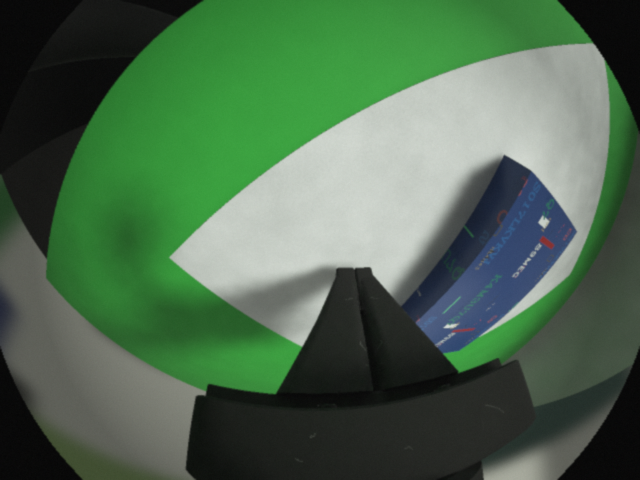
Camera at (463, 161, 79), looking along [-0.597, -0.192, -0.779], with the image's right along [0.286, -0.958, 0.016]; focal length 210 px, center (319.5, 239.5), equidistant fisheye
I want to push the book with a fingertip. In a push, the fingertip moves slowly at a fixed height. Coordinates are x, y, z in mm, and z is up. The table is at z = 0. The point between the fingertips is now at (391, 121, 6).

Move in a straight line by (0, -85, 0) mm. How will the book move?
It slides along with almost no turn.
